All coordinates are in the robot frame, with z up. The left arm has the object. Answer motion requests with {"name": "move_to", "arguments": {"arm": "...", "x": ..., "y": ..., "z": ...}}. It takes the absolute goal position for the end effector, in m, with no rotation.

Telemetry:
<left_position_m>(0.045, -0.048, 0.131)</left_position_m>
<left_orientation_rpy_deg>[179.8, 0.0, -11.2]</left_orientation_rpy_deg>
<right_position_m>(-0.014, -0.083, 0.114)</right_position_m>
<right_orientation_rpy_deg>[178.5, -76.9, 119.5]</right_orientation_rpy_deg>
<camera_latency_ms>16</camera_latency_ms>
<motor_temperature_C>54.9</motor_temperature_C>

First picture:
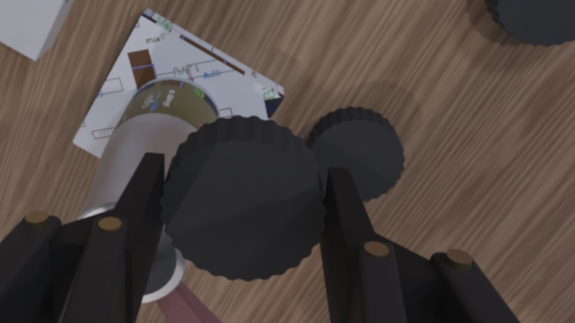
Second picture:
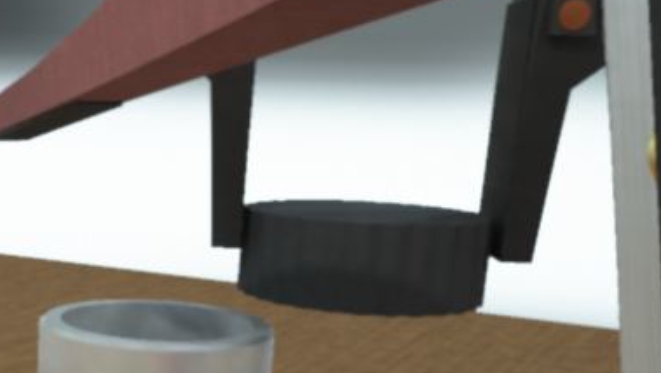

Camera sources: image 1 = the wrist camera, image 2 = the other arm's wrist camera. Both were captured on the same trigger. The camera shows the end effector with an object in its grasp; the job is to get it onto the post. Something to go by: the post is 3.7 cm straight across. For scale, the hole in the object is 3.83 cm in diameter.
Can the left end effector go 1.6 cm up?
{"name": "move_to", "arguments": {"arm": "left", "x": 0.045, "y": -0.048, "z": 0.147}}
